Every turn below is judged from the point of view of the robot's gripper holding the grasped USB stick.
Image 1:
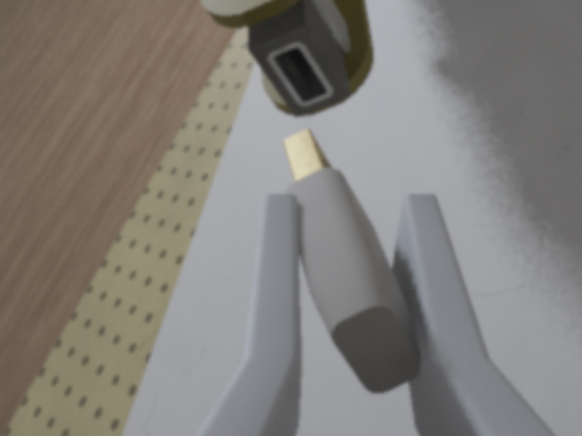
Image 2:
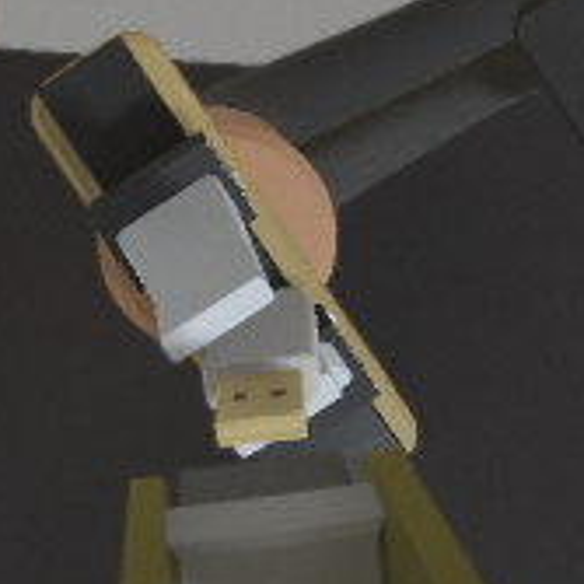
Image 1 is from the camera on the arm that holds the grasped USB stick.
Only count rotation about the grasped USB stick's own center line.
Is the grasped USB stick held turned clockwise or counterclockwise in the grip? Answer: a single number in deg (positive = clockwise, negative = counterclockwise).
-26

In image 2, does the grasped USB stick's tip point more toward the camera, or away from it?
toward

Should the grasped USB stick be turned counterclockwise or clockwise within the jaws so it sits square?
clockwise
